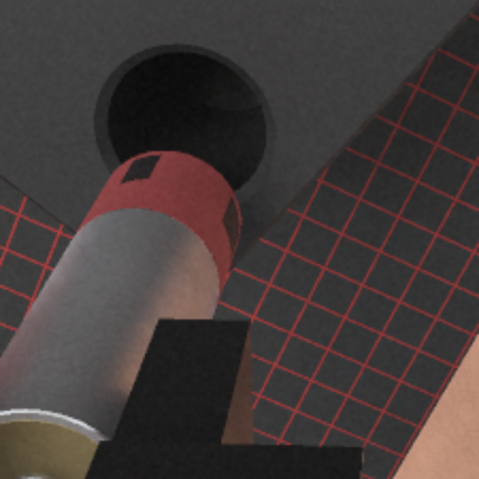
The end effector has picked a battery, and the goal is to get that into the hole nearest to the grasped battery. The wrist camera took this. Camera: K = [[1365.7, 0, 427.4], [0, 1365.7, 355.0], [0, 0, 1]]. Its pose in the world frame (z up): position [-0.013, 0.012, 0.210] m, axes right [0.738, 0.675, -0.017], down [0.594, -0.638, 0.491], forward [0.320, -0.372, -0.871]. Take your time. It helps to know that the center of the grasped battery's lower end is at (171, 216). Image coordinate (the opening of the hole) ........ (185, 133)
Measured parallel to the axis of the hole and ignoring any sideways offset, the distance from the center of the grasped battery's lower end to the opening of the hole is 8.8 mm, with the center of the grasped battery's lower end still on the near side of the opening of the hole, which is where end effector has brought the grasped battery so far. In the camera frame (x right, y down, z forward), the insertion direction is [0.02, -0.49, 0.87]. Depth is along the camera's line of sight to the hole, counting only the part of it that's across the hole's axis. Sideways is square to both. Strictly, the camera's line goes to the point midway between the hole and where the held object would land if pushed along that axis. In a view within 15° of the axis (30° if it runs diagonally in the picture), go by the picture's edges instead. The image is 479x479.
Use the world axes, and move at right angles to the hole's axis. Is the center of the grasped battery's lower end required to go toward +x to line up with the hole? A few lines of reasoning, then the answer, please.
Move to the right ≈ -2.9 mm, along [0.97, 0.25, 0.00]
Move away from the viewer ≈ -7.7 mm, along [0.25, -0.97, 0.00]
x: -2.9 × 0.97 + -7.7 × 0.25 = -4.7 mm
Final answer: No
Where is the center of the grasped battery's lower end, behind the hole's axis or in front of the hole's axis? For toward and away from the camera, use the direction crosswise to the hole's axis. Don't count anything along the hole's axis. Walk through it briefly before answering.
Leading end at (171, 216), hole at (185, 133)
Gap along the axis ≈ 8.8 mm
Pushed straight in, it lands at (182, 190)
Its miss has a component of 52.4 px away from the viewer
Scale that way ≈ 6.84 px/mm
Offset = 52.4 / 6.84 = 7.7 mm
Final answer: Behind
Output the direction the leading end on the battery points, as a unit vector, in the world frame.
[0.01, -0.02, -1.00]
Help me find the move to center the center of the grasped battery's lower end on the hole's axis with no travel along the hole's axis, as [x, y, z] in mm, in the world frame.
[-4.7, 6.7, 0.0]
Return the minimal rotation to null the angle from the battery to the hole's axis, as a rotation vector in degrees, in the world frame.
[1, 1, 0]
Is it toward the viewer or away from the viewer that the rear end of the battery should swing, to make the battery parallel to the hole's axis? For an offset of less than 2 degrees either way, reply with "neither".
neither
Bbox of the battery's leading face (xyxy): [100, 149, 241, 280]
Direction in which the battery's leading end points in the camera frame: [0.01, -0.47, 0.88]
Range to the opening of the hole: 18.6 cm
